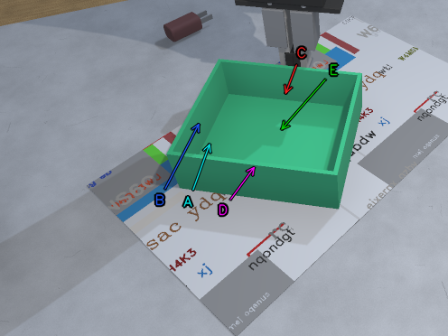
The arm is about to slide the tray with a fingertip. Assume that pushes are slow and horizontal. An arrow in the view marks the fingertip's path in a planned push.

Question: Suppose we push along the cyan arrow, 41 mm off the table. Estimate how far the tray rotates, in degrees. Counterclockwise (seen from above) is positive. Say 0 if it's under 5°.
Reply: -13

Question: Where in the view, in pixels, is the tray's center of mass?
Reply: (275, 133)

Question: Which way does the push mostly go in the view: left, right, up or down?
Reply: up

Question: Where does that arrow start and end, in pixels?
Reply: From (193, 190) to (209, 144)
